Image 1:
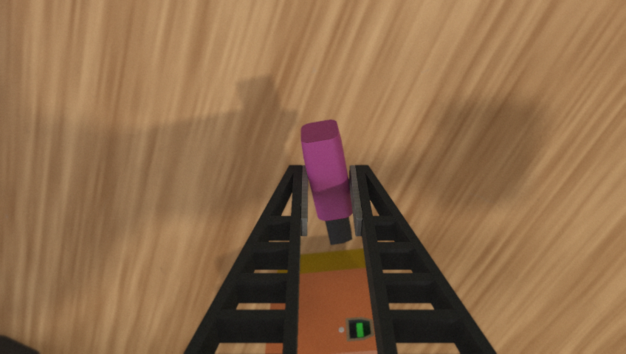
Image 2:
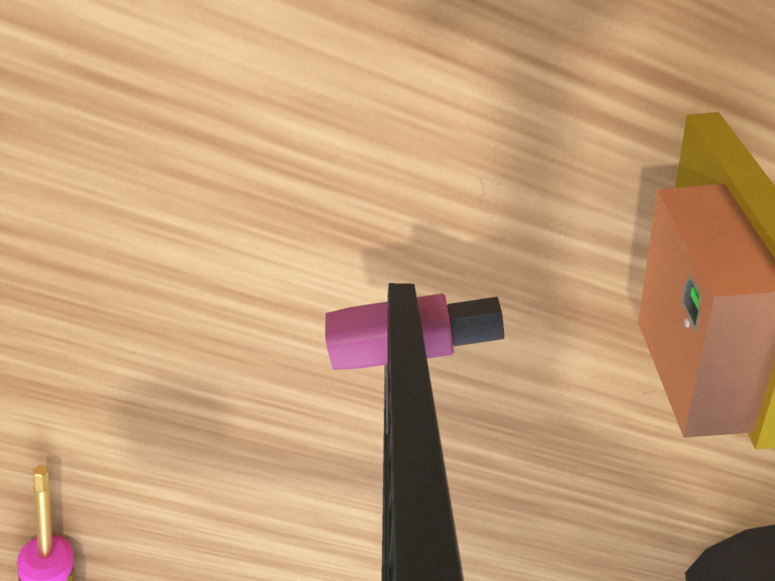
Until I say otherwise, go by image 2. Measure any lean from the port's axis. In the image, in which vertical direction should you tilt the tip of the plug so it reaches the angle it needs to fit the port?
Down

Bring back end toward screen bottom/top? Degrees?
Toward screen top, 4°

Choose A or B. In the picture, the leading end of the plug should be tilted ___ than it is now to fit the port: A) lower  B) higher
A

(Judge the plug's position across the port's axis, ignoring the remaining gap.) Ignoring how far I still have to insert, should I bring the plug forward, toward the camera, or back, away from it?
I should bring it forward.

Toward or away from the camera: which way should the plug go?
Toward the camera

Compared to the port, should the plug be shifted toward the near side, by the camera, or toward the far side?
Toward the near side, 3.6 mm.
